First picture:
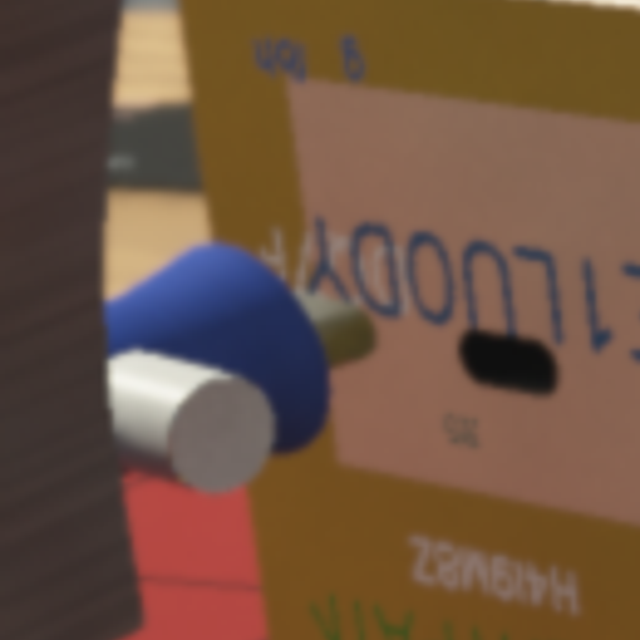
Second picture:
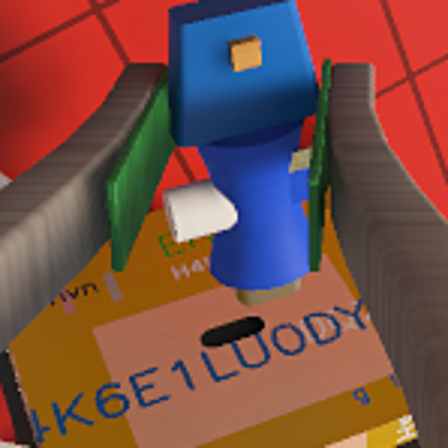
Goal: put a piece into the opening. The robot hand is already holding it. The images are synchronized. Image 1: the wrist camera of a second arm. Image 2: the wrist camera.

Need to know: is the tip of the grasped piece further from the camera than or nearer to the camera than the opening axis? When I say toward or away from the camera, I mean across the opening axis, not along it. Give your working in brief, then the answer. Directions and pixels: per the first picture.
The first picture: tip at [330, 322], opening at [508, 362]
The second picture: tip at [269, 292], opening at [232, 331]
Let g be the gap along the axis, d the offset away from the first picture's camera, and s the offset downward in the first picture
s ≈ -5.3 mm
In the first picture it looks 9.5 mm out along the axis: 0.79 g + 0.61 d + 0.01 s = 9.5
In the second picture it looks 5.7 mm across the axis (right is positive): 0.86 d - 0.52 s = 5.7
Solving: g = 9.4 mm, d = 3.4 mm
=> Further

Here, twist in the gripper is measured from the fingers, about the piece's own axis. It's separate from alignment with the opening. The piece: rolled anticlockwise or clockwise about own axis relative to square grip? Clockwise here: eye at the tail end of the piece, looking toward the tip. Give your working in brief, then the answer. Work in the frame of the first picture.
Across its tip, its midline runs from [326, 297] to [334, 347]
Square in the fingers, that would run from [333, 301] to [327, 343]
So it's rolled about 22° anticlockwise
=> Anticlockwise

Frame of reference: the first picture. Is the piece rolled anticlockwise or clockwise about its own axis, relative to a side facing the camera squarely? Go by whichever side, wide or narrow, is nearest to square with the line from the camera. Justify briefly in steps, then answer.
Across its tip, its midline runs from [326, 297] to [334, 347]
Square to the camera, that would run from [320, 298] to [340, 347]
So it's rolled about 21° clockwise
=> Clockwise

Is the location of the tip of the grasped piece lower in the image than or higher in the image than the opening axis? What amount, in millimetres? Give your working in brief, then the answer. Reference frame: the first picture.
Tip at [330, 322], opening at [508, 362]
Gap along the axis ≈ 9.4 mm
Pushed straight in, it lands at [451, 294]
Its miss has a component of 80.2 px toward the top of the picture
Scale that way ≈ 15.24 px/mm
Offset = 80.2 / 15.24 = 5.3 mm
=> Higher, 5.3 mm
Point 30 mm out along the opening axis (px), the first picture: [95, 469]
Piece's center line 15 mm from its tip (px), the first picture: [123, 389]
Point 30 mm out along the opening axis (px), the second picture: [213, 169]
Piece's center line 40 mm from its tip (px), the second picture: [236, 42]
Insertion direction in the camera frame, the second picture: [0.02, 0.82, 0.57]
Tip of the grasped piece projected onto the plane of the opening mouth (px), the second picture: [273, 339]

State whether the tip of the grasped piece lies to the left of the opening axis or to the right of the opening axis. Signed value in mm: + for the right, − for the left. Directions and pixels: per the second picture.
5.7

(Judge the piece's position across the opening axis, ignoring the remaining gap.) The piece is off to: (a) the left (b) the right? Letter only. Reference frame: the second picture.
b
